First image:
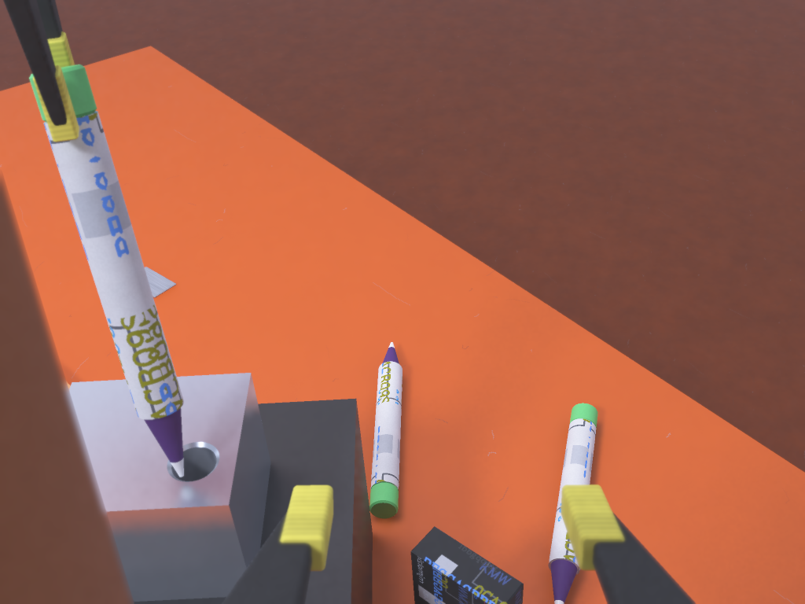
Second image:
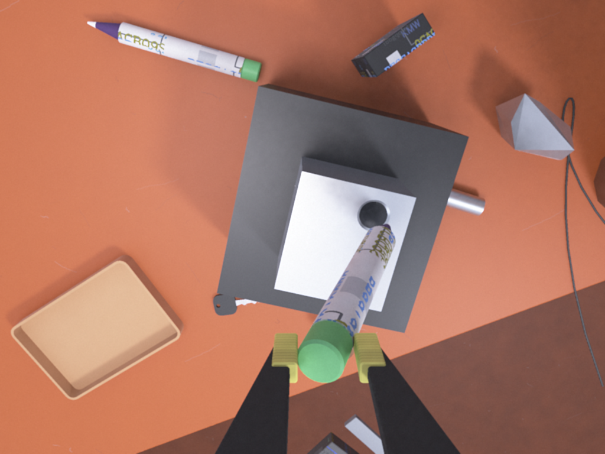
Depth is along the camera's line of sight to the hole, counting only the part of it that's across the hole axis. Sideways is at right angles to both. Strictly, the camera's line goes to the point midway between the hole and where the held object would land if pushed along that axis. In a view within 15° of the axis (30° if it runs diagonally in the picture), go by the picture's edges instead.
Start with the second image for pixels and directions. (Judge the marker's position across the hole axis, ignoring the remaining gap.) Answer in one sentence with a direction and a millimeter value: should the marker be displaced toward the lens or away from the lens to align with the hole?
It should be displaced 7.9 mm toward the lens.

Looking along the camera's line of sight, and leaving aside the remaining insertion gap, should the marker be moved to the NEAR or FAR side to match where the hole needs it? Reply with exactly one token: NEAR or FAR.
NEAR

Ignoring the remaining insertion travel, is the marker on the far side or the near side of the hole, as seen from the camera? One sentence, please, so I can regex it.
It is on the far side.

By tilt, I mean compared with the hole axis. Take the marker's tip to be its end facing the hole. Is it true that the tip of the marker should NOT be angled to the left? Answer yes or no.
no

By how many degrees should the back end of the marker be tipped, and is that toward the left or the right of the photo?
17°, toward the right.

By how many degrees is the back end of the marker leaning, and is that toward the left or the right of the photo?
17°, toward the left.

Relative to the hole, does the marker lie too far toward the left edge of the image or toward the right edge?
It lies too far toward the right edge.

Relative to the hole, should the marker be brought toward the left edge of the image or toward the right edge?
It should be brought toward the left edge.

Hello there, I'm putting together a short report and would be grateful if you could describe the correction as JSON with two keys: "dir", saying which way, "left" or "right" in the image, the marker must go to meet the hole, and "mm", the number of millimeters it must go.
{"dir": "left", "mm": 5.3}
